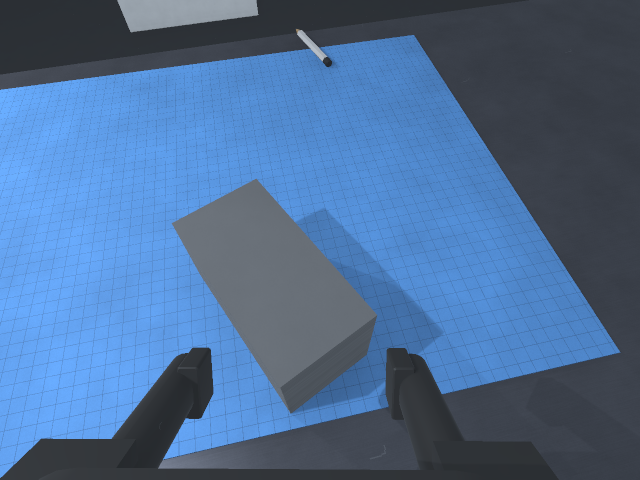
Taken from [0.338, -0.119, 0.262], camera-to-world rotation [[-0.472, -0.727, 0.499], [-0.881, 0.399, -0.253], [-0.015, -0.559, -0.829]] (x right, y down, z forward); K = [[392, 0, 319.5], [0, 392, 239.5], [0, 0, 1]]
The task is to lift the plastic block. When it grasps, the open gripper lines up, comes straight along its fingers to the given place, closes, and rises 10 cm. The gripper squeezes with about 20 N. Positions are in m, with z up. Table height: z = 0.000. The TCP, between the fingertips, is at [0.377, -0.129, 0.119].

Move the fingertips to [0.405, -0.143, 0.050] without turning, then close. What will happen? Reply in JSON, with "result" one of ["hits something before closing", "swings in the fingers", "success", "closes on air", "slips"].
{"result": "hits something before closing"}
